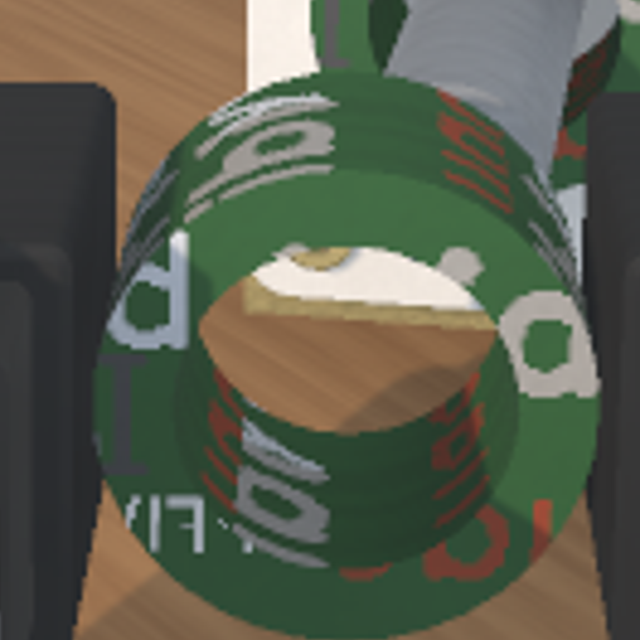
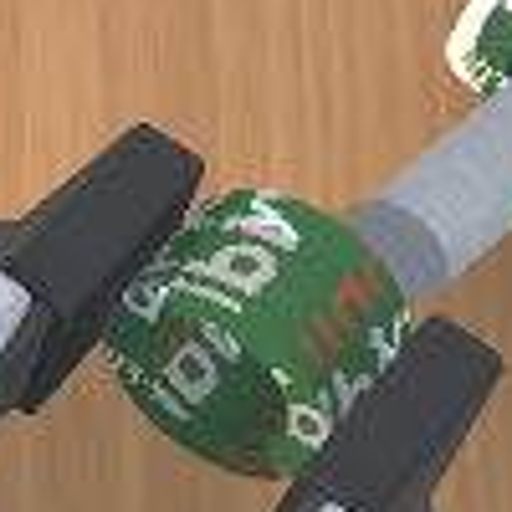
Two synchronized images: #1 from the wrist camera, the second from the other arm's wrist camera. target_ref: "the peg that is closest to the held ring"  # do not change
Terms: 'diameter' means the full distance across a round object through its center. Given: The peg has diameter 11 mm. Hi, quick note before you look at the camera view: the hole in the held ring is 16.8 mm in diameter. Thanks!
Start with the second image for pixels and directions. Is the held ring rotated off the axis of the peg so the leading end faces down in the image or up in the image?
Up
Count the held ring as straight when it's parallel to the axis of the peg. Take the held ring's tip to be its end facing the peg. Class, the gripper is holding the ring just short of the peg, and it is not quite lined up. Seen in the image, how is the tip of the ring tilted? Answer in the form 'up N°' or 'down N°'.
up 7.7°
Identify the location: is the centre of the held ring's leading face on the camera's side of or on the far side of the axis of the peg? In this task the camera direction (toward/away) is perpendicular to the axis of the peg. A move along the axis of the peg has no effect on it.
Far side
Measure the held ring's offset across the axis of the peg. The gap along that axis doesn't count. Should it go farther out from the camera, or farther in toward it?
Farther in toward the camera, 4.1 mm.
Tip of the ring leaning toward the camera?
No
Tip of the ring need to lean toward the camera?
Yes
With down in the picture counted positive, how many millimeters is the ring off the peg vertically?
-3.6 mm
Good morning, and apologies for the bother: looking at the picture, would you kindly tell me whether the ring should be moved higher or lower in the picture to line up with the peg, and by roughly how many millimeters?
Lower, by 3.6 mm
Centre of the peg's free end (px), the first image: (448, 176)
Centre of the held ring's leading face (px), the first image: (348, 287)
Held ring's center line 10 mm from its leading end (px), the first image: (347, 368)
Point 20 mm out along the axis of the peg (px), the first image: (403, 326)
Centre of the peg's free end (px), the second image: (400, 248)
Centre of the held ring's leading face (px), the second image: (297, 286)
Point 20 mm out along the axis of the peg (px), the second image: (260, 366)
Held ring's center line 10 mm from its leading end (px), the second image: (239, 353)
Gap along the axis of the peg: 8.5 mm
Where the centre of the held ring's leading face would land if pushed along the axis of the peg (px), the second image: (355, 237)
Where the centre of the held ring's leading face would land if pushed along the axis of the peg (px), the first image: (370, 226)
